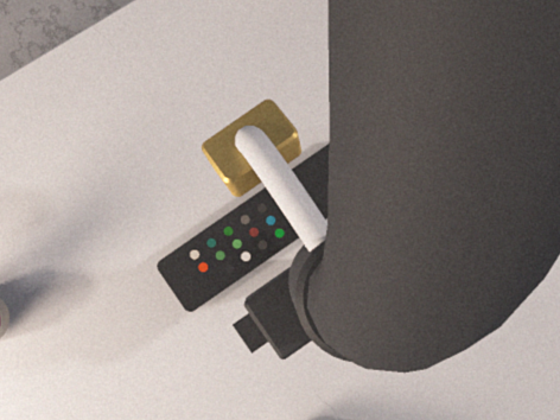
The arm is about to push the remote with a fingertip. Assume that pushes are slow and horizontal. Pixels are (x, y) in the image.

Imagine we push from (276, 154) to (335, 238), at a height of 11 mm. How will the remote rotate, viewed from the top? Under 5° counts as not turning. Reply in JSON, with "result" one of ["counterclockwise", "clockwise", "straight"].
{"result": "clockwise"}
